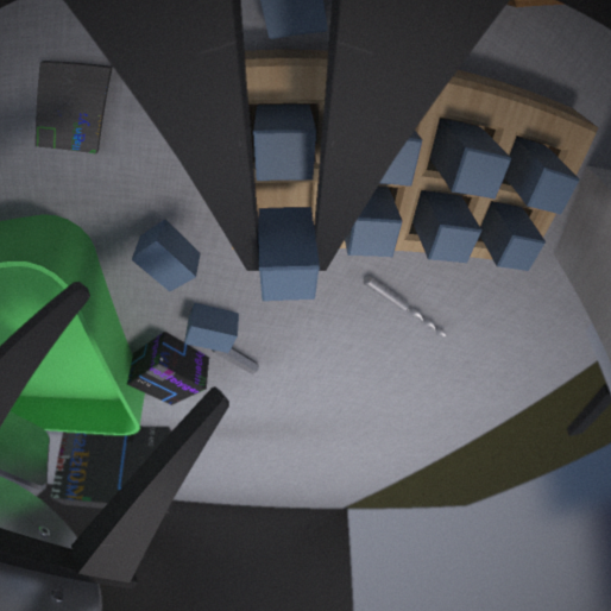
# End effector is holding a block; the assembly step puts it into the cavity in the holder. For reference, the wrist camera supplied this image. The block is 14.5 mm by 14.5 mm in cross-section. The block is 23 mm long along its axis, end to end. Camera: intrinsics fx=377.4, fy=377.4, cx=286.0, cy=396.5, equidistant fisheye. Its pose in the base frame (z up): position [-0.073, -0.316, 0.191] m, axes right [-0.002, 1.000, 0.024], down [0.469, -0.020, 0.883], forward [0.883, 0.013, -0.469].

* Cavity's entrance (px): (284, 210)
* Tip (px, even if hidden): (284, 223)
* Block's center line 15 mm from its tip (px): (287, 262)
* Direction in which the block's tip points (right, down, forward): [-0.05, -0.94, 0.33]
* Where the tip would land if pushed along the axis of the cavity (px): (284, 202)

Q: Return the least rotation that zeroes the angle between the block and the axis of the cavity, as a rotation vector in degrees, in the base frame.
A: [2, -9, 0]

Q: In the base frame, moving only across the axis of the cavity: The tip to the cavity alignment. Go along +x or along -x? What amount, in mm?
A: 3.0 mm +x

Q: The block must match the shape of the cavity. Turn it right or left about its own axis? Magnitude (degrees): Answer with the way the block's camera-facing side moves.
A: 0°

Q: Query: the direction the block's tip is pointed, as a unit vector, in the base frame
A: [-0.15, -0.03, -0.99]

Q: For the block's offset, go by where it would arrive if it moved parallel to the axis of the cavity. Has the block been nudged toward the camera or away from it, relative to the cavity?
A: Toward it

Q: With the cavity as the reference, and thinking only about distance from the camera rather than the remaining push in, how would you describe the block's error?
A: Closer to the camera than the target

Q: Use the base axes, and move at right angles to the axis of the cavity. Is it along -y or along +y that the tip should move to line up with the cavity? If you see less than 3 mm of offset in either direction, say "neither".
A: neither

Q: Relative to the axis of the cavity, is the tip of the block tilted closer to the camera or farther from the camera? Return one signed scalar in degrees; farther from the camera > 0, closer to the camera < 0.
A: -9

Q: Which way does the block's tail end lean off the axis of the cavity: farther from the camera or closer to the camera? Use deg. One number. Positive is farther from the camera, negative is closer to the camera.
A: 9

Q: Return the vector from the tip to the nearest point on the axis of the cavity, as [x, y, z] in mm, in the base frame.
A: [3.0, 0.0, 0.0]
